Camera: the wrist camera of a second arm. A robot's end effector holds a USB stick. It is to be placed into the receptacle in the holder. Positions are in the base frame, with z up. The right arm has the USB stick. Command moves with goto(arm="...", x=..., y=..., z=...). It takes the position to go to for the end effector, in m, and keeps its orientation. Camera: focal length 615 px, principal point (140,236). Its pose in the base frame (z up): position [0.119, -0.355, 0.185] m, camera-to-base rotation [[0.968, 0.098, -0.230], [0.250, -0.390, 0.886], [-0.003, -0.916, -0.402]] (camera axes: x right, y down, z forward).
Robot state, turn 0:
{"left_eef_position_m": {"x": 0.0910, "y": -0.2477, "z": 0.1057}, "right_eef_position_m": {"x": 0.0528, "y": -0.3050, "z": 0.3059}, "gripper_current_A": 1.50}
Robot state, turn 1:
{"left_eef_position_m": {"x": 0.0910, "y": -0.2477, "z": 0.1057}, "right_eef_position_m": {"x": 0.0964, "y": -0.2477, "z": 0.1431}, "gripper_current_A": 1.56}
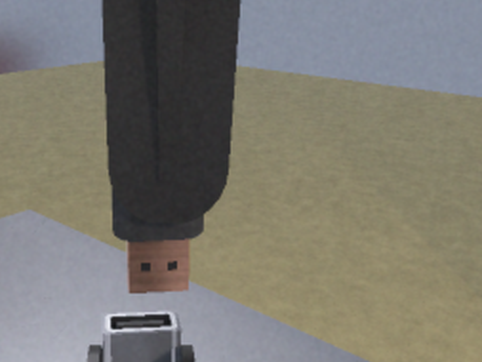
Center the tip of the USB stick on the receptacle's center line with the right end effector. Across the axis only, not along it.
goto(arm="right", x=0.0931, y=-0.2484, z=0.1431)
